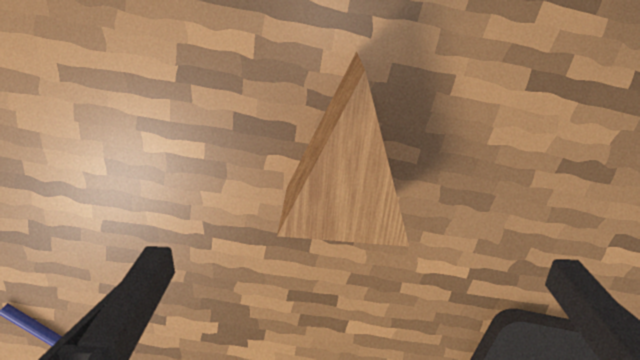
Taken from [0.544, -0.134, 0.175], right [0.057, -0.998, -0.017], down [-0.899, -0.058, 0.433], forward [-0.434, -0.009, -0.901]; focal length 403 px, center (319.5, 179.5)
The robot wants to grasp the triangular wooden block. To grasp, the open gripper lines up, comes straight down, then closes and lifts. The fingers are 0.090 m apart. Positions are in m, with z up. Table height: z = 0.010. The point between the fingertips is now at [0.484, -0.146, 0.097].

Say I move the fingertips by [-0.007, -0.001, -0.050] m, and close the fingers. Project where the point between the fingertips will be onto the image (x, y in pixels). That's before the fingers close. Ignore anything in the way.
[351, 194]

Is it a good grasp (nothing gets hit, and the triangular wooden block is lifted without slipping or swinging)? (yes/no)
yes

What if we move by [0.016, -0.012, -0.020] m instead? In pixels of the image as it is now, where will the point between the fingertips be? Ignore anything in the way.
[404, 172]

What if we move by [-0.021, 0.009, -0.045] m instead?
[320, 233]

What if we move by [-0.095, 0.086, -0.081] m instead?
[166, 305]

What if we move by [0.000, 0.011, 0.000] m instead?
[314, 263]

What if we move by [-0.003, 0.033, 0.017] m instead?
[203, 323]

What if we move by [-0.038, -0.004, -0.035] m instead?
[353, 290]
